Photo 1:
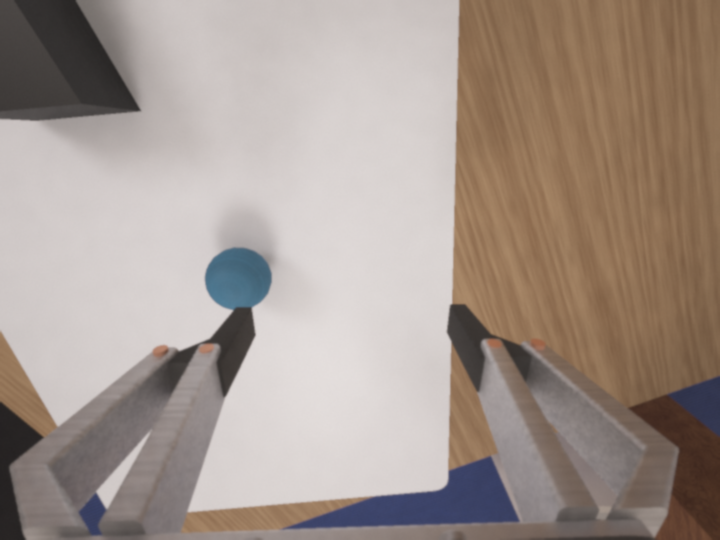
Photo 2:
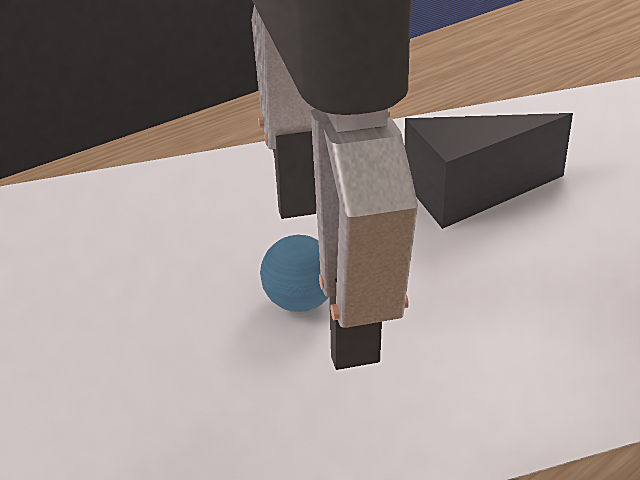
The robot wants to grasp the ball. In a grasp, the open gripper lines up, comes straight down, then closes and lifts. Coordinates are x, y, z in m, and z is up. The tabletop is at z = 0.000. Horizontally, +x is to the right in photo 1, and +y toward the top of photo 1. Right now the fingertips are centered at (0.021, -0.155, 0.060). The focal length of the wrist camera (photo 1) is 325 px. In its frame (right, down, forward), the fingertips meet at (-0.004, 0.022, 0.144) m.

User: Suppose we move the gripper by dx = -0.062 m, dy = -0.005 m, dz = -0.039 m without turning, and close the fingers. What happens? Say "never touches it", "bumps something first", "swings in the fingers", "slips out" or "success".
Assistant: success
